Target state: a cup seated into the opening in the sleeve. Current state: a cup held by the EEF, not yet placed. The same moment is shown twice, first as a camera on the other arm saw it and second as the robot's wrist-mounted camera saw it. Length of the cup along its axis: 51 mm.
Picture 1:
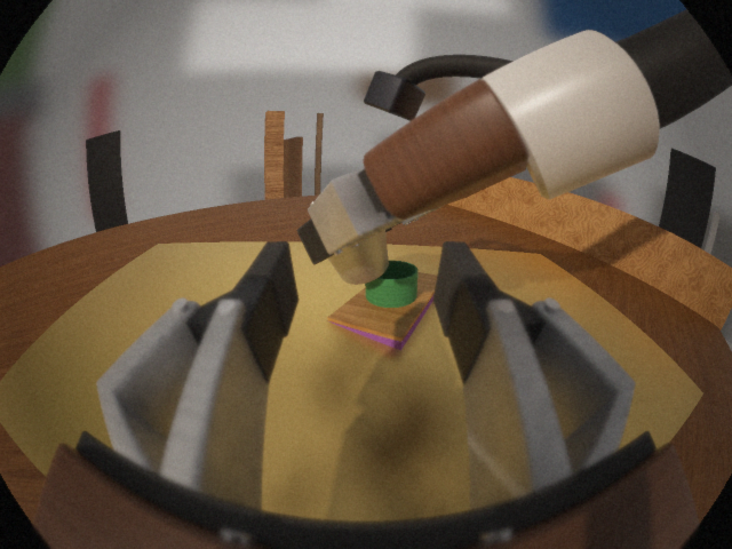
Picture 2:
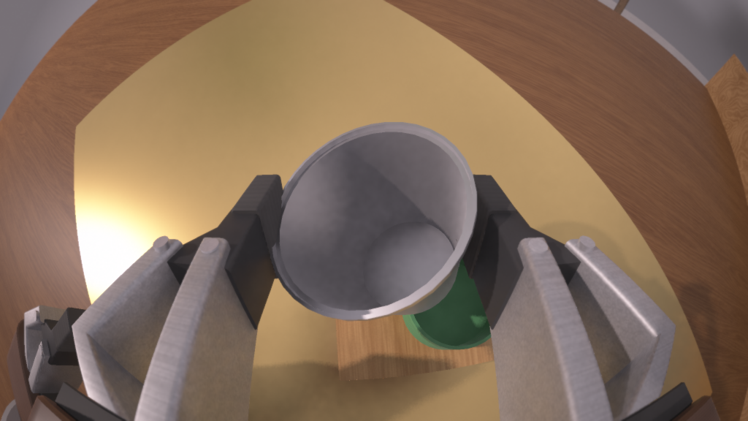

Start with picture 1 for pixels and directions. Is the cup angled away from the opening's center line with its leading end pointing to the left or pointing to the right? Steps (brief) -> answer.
Leading end at (364, 267)
20 mm back along its center line: (356, 247)
If it were straight, that would be at (362, 243)
The difference has a component of 5.9 px to the left
At about 1.27 px/mm, that's 5.9 / 1.27 = 4.6 mm
Its back end leans asin(4.6 / 20) = 13° that way, so its leading end points to the right
Answer: Right

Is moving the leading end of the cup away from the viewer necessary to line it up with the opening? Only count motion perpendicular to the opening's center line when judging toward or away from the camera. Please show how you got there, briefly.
Picture 1: leading end at (364, 267), opening at (391, 269)
Picture 2: leading end at (408, 265), opening at (460, 295)
Let g be the gap along the axis, d the offset away from picture 1's camera, and s the offset to the right in picture 1
s ≈ -22.9 mm
In picture 1 it looks 1.7 mm out along the axis: 0.93 g + 0.36 d + 0.02 s = 1.7
In picture 2 it looks -11.0 mm out along the axis: 0.34 g + 0.94 d + 0.05 s = -11.0
Solving: g = 7.4 mm, d = -13.2 mm
Answer: Yes

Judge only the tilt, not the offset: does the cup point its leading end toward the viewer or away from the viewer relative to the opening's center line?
Away

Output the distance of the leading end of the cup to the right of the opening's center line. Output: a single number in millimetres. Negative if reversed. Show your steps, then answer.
Leading end at (364, 267), opening at (391, 269)
Gap along the axis ≈ 7.5 mm
Pushed straight in, it lands at (364, 275)
Its miss has a component of 26.9 px to the left
Scale that way ≈ 1.17 px/mm
Offset = 26.9 / 1.17 = 23.0 mm
Answer: -23.0
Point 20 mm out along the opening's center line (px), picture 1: (390, 247)
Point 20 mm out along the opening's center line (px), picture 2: (475, 285)
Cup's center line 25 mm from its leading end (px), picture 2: (389, 241)
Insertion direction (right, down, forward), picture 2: [0.00, 0.46, 0.89]
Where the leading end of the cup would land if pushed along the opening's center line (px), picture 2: (406, 270)

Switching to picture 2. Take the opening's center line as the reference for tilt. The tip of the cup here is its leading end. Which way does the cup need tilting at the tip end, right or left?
Left
